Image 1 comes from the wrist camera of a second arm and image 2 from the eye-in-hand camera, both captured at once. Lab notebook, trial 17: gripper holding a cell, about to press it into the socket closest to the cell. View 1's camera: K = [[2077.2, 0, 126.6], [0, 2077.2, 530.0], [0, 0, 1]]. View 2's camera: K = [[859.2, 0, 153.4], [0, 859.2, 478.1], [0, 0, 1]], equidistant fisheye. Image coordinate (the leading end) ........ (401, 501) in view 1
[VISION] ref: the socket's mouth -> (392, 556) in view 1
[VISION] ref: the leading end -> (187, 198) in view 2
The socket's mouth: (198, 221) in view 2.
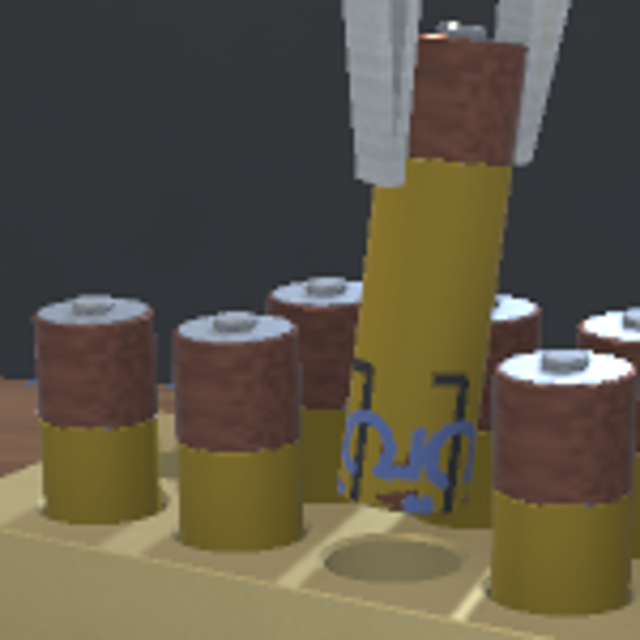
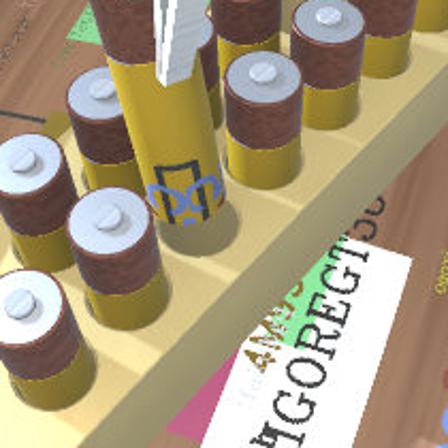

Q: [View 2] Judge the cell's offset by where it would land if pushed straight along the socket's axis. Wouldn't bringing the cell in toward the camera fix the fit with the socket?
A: Yes
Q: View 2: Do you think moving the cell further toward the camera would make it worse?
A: No
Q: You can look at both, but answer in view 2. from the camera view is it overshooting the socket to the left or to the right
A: to the left
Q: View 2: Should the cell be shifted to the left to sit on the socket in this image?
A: No
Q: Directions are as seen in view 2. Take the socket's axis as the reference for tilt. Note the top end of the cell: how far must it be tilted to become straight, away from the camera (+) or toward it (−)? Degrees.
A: -9°
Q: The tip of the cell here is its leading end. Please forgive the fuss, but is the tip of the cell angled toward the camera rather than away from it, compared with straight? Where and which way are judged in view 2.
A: Yes
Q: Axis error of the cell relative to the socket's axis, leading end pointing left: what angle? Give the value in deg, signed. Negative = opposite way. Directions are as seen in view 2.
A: -4
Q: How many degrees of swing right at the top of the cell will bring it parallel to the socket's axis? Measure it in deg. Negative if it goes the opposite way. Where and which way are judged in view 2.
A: 4
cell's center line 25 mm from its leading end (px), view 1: (430, 275)
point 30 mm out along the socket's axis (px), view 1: (391, 290)
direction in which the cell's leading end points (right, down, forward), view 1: [-0.09, 0.97, 0.22]
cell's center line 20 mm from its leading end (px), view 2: (168, 118)
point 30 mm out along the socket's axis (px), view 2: (187, 119)
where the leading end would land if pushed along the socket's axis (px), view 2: (190, 215)
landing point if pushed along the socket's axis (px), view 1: (402, 551)
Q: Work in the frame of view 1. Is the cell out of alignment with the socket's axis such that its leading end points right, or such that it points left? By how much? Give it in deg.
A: 7° left
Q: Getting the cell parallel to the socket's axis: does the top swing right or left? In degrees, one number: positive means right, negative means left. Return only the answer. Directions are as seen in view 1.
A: -7
